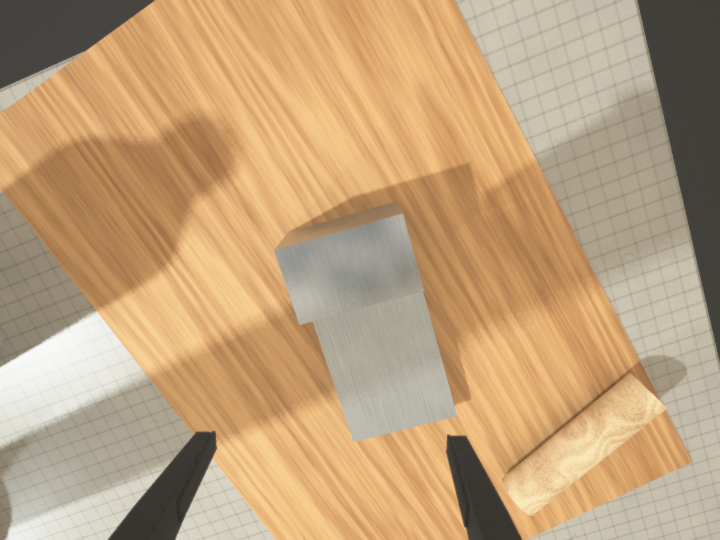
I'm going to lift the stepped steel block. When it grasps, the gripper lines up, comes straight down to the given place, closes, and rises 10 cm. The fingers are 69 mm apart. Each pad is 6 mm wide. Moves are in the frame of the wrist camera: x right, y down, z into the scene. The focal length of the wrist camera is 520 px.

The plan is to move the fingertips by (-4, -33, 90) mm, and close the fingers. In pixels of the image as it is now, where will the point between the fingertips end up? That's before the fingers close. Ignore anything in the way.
(333, 308)

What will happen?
It slips out as the fingers close.
